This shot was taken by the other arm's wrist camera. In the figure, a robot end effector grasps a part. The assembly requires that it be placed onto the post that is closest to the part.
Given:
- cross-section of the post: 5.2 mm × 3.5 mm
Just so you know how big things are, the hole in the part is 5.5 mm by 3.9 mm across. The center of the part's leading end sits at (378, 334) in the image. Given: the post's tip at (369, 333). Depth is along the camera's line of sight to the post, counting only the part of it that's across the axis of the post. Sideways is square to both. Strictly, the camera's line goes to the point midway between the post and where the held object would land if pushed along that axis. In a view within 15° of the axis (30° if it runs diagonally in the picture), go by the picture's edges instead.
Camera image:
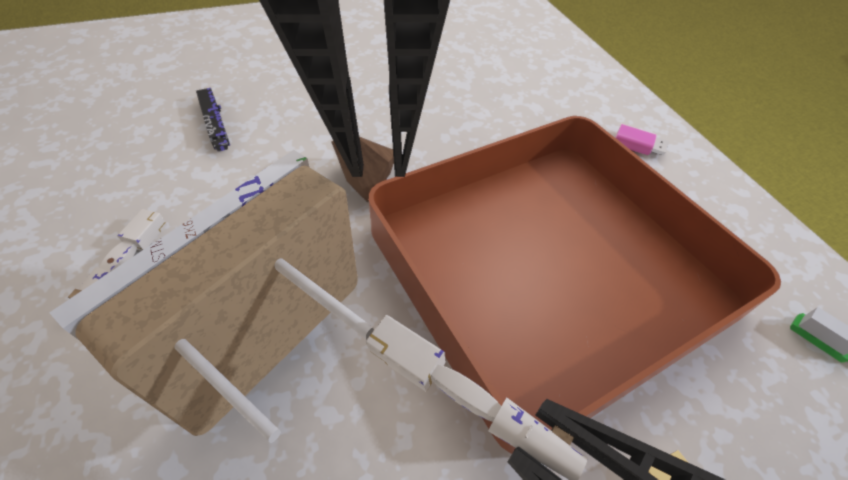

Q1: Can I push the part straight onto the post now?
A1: No. Tilt the part's rear end 3° toward the bottom of the picture, pivoting on its leading end. Turn it 10° clockwise, as seen from its rear end. Shift the part 1.4 mm toward the bottom of the picture. Then slide it straight on.
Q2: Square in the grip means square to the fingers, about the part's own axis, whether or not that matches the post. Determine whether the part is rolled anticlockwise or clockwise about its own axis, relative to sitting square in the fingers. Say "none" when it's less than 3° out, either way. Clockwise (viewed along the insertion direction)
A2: none
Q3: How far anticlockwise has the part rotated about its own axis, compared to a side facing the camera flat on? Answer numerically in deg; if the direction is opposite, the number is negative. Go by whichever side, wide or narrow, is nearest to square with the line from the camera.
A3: -10
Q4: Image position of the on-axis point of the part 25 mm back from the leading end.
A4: (449, 381)
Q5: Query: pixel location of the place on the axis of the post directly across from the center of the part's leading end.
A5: (376, 338)
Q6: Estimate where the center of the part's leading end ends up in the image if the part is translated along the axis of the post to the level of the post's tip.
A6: (372, 329)
